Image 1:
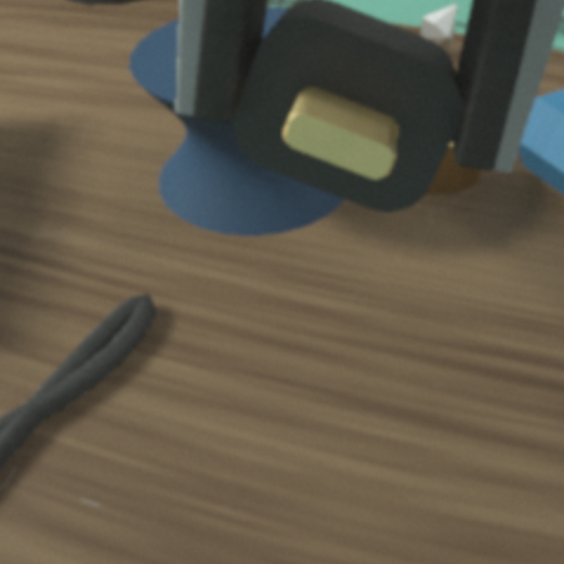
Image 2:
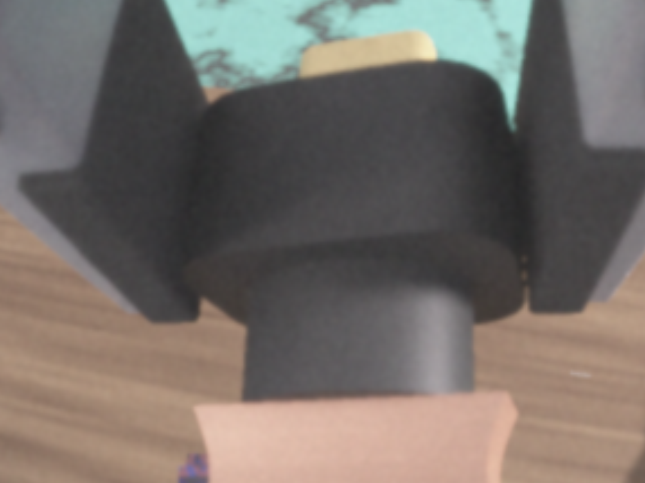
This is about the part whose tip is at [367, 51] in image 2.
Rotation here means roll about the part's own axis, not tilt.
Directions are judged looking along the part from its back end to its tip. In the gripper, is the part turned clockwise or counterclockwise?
Counterclockwise
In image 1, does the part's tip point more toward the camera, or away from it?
Toward
